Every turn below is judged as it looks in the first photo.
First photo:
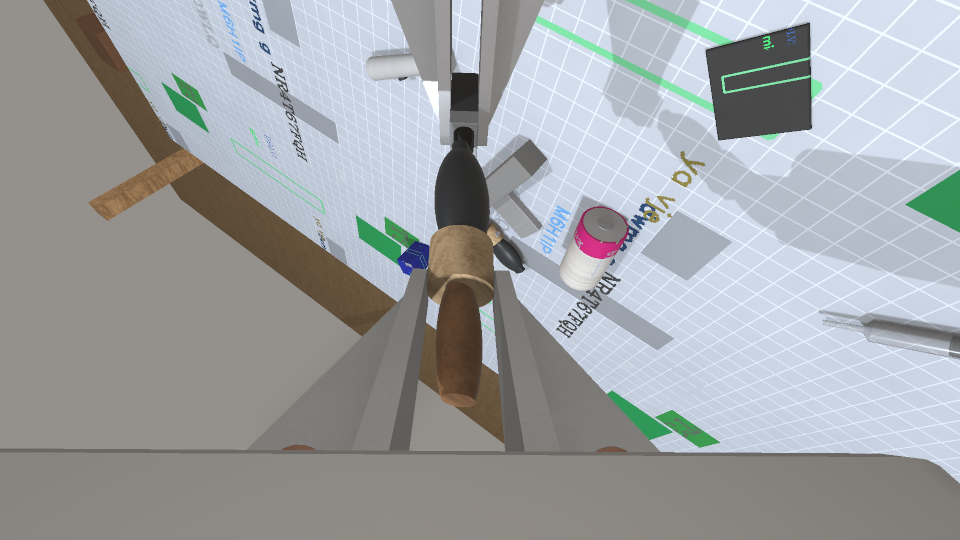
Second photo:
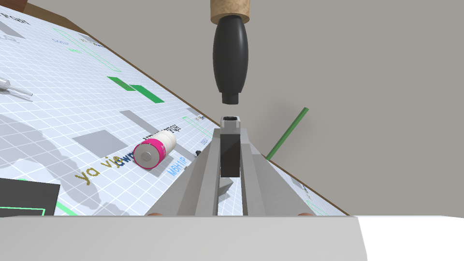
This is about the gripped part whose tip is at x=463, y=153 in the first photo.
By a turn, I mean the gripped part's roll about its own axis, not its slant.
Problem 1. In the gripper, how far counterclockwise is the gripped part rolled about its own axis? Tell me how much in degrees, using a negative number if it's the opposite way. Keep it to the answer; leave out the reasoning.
22
